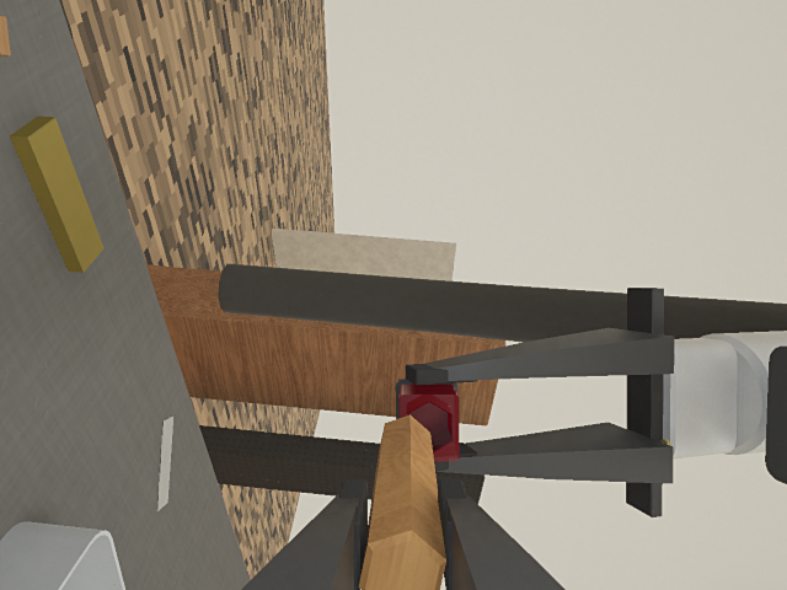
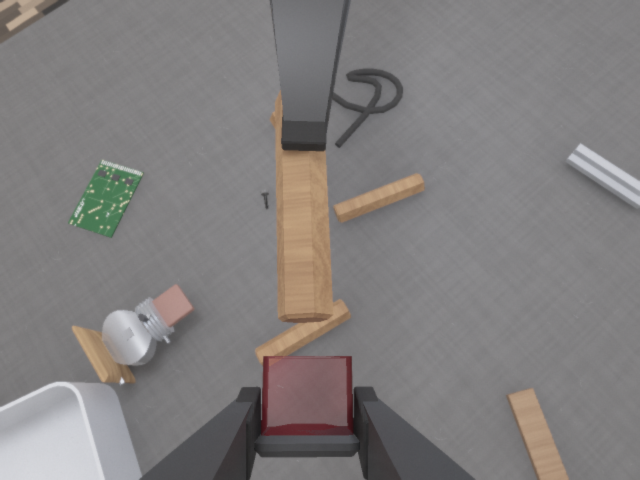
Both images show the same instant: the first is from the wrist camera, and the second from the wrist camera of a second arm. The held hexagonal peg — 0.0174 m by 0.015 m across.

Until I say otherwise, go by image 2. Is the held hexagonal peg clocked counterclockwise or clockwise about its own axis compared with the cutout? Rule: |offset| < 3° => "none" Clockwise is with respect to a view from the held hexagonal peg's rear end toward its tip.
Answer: clockwise
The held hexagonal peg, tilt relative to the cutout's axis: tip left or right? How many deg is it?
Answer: right, 2.1°
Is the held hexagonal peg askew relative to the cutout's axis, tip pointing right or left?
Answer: right
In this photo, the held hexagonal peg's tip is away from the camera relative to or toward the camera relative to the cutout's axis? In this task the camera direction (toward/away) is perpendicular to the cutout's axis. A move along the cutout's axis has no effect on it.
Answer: away
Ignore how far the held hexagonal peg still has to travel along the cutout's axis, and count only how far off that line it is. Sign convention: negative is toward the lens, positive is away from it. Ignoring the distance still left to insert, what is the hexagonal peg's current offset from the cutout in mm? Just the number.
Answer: 8.5
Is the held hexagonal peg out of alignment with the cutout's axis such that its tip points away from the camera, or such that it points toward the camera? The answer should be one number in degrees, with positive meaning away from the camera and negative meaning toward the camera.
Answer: -0.4
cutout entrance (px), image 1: [429, 428]
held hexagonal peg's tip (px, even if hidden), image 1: [404, 439]
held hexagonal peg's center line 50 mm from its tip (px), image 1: [403, 508]
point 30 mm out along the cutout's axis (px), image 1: [433, 455]
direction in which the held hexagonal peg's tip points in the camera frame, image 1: [0.03, -0.07, 1.00]
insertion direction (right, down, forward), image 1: [0.02, -0.03, 1.00]
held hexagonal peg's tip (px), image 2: [305, 320]
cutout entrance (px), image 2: [307, 357]
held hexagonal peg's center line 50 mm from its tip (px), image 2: [300, 170]
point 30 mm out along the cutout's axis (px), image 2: [308, 253]
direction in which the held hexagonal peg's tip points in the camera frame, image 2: [0.04, 0.96, -0.28]
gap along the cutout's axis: 11.2 mm
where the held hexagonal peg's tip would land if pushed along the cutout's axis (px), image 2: [305, 358]
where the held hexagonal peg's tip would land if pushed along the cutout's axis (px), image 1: [404, 430]
